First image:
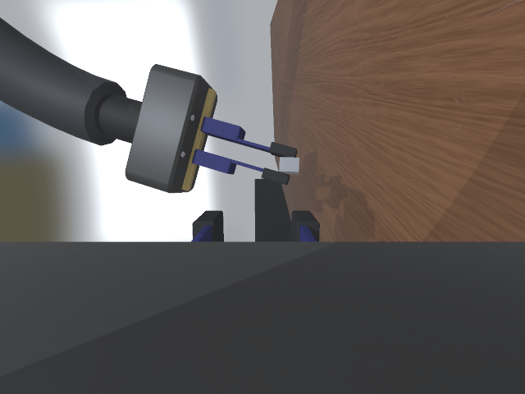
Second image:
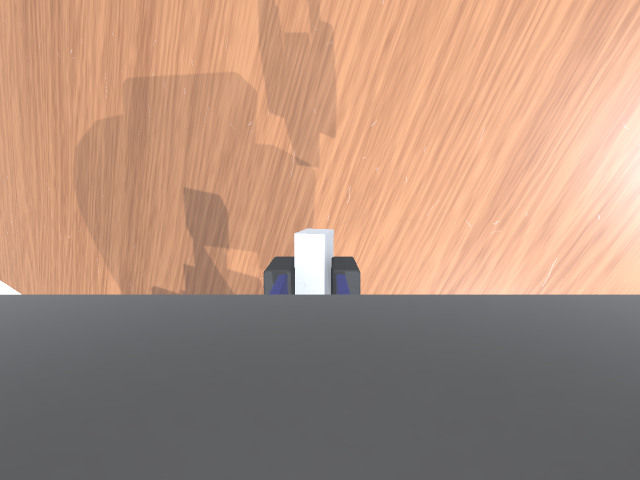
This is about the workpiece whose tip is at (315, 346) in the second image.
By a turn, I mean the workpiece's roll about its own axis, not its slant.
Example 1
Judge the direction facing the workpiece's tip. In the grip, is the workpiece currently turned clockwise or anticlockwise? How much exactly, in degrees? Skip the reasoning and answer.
14 degrees anticlockwise
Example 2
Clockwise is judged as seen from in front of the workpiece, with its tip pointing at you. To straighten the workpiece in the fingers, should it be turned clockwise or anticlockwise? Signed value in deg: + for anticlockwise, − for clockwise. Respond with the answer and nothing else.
-14
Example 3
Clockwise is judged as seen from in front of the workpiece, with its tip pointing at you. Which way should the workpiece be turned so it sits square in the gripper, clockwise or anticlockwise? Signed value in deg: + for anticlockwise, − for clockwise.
-14
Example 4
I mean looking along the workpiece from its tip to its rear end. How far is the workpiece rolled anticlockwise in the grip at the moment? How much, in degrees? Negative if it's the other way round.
14
